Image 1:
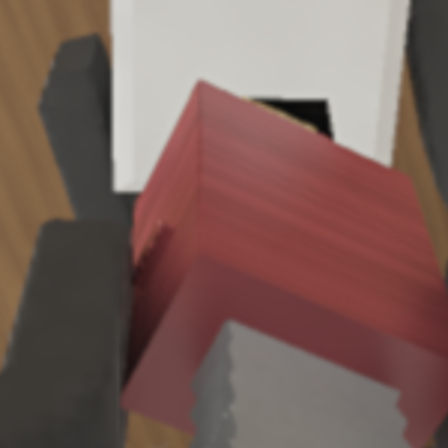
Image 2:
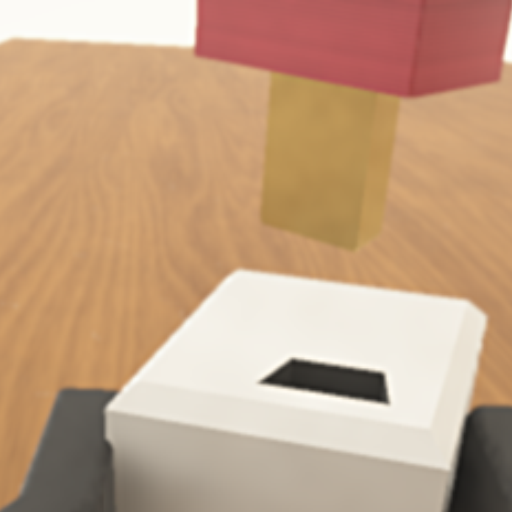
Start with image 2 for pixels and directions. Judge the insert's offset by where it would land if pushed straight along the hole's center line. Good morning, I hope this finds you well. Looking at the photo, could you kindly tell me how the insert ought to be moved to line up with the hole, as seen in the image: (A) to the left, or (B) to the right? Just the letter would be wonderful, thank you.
B
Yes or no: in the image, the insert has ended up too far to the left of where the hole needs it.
Yes
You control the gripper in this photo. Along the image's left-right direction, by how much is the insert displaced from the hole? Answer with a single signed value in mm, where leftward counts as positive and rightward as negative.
+1.3 mm
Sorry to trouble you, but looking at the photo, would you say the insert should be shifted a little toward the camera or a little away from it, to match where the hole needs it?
toward
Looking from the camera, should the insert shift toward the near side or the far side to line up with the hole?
Near side
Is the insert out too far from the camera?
Yes
